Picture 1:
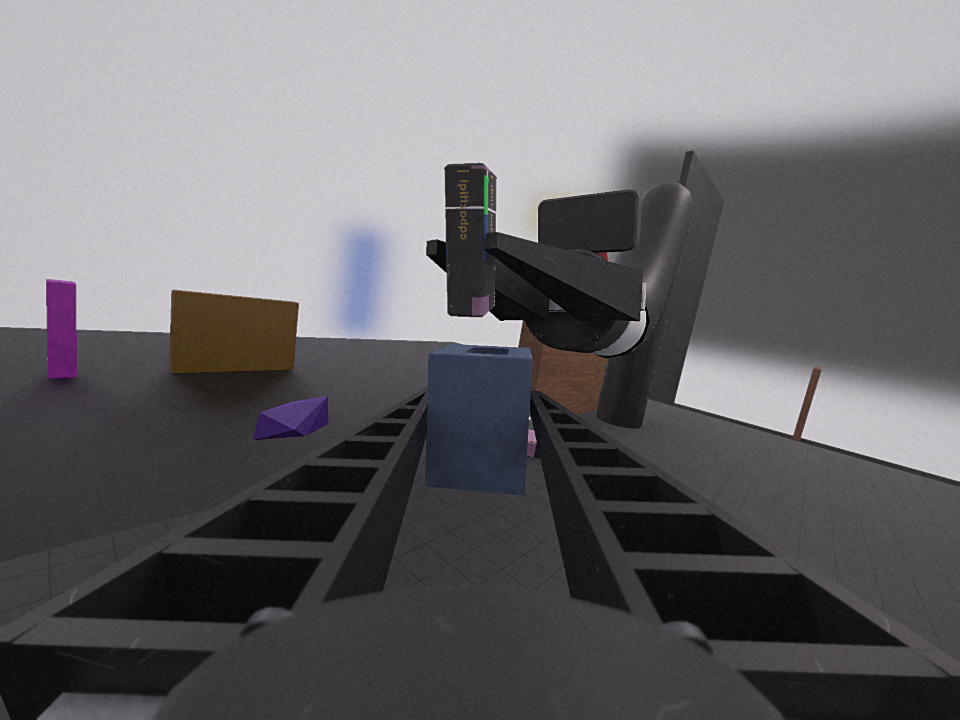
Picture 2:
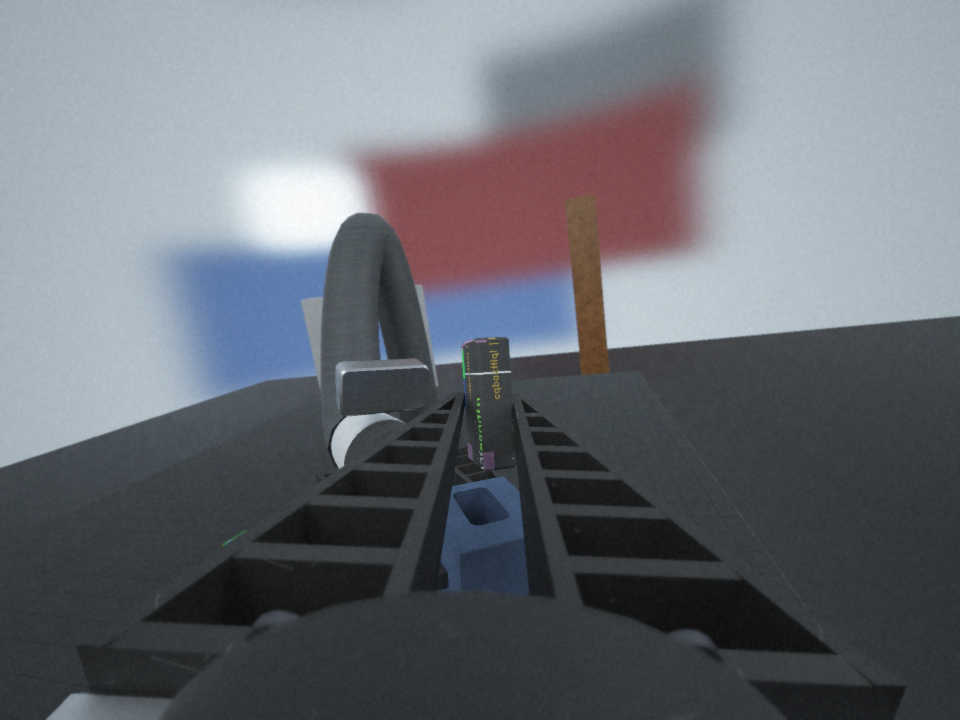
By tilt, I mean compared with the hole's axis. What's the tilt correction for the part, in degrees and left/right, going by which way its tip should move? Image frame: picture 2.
3° left
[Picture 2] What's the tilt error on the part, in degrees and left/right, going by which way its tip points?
3° right
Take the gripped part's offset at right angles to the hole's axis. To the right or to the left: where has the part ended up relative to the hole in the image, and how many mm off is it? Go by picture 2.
To the right, 4.7 mm
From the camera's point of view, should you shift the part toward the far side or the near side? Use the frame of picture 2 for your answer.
The near side
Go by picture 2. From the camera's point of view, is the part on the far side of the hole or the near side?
The far side
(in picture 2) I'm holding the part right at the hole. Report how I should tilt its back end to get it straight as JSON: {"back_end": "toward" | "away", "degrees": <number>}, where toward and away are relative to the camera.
{"back_end": "toward", "degrees": 10}
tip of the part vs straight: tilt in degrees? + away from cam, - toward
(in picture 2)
-10°
